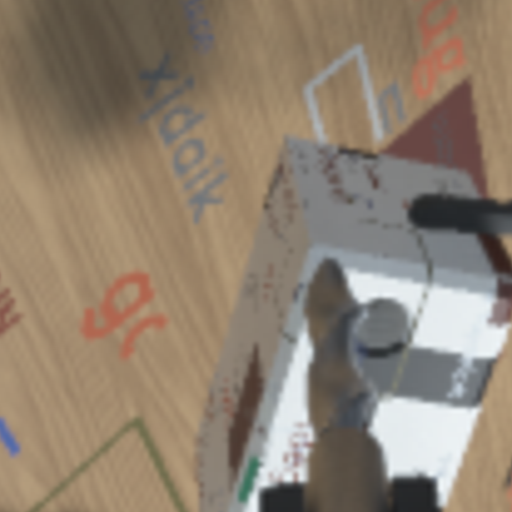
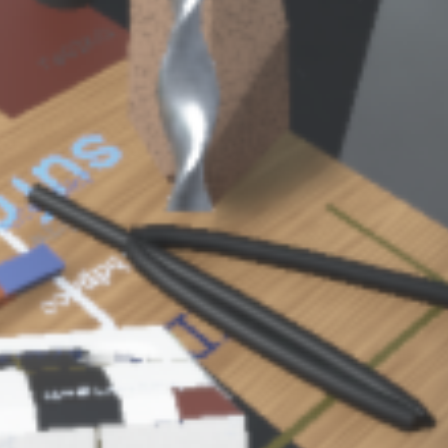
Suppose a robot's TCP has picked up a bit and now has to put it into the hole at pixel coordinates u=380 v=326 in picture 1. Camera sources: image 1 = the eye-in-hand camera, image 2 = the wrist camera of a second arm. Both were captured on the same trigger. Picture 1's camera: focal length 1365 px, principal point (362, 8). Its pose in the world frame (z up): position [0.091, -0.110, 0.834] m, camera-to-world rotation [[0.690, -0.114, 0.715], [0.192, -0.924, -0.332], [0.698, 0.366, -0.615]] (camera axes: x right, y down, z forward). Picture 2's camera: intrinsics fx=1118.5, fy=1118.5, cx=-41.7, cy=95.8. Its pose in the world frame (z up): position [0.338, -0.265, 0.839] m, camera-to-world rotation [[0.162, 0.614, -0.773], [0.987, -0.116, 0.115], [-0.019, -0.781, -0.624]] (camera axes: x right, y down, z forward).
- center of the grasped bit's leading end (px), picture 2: (189, 211)
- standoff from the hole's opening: 16 mm

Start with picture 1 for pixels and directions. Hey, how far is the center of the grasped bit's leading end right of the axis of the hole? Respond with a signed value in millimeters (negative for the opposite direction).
-5
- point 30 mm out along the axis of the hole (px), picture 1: (414, 440)
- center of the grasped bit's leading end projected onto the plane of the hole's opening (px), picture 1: (321, 232)
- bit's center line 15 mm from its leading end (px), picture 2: (188, 109)
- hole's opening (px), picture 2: (113, 352)
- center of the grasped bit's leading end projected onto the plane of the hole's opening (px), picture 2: (196, 320)

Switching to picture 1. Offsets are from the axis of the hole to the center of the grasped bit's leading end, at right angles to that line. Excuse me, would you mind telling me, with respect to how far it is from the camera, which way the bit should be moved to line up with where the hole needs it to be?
Farther from the camera

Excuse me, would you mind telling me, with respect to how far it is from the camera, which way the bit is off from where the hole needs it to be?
Too near the camera
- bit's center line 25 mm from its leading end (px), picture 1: (339, 364)
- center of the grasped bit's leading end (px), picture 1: (334, 284)
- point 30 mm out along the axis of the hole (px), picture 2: (98, 129)

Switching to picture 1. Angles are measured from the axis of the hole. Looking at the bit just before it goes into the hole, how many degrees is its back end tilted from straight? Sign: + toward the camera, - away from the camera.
+8°

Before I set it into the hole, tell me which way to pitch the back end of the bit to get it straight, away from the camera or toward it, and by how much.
Away from the camera by 8°

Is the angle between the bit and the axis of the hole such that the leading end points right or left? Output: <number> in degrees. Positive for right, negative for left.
4

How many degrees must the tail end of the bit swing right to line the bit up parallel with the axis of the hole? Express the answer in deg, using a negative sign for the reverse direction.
4
